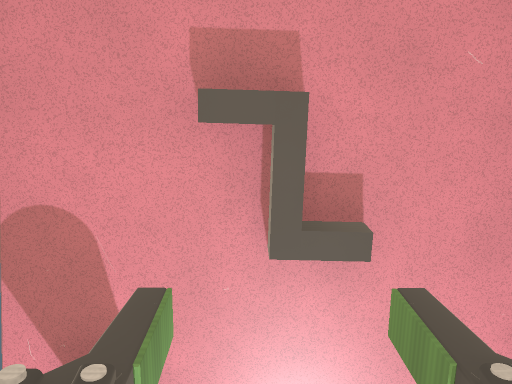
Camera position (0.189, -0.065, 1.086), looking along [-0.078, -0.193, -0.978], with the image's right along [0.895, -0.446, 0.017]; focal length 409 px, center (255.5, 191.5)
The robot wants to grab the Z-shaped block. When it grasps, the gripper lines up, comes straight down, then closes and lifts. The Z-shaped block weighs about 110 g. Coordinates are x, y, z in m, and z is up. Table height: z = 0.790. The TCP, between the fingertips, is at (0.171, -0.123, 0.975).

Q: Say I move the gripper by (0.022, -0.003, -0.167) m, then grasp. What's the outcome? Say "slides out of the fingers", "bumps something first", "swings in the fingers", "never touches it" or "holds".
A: holds
